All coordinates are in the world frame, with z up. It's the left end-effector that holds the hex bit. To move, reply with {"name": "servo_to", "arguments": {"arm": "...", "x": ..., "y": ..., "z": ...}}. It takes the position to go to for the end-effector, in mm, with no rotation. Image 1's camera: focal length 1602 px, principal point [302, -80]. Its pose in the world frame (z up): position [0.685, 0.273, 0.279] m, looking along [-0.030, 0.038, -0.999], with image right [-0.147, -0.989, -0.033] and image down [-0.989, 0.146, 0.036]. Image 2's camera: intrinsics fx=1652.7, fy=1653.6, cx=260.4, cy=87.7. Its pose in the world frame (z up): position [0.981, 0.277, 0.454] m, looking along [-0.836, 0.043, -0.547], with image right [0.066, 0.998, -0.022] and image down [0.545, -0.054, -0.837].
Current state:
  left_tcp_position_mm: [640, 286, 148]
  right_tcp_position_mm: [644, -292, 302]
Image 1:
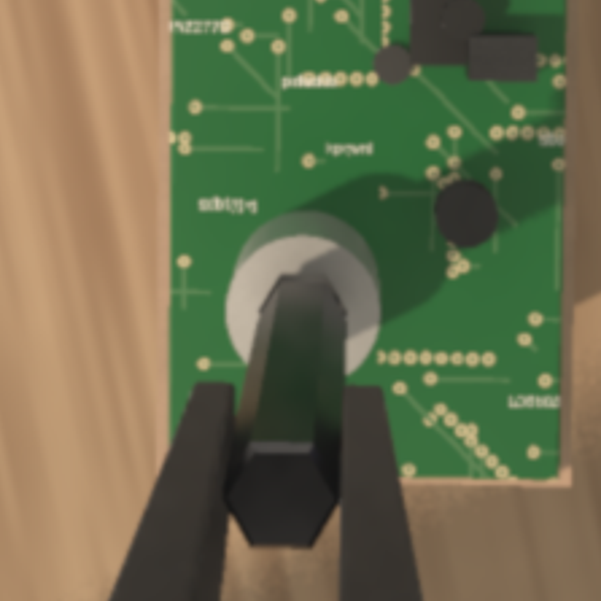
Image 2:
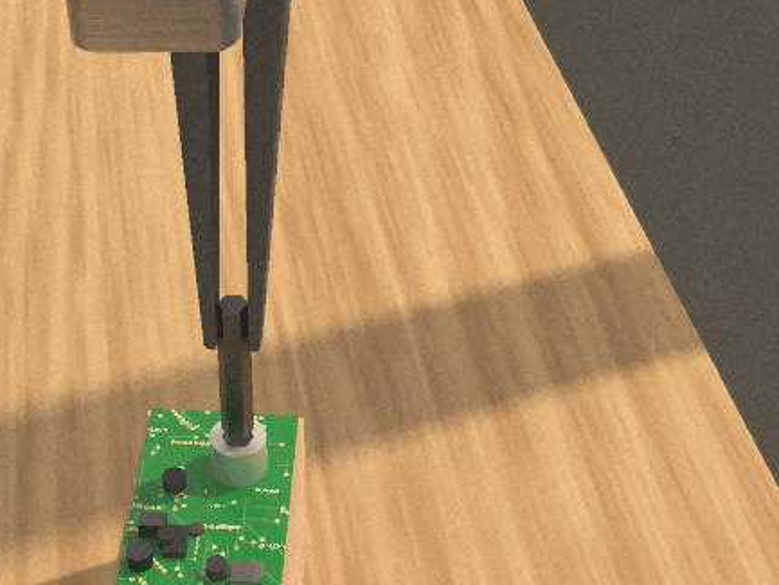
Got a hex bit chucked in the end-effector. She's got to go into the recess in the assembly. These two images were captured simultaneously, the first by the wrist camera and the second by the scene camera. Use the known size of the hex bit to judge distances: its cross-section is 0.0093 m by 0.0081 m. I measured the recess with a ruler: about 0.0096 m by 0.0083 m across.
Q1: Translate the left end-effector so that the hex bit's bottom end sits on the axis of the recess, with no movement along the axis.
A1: {"name": "servo_to", "arguments": {"arm": "left", "x": 640, "y": 286, "z": 148}}
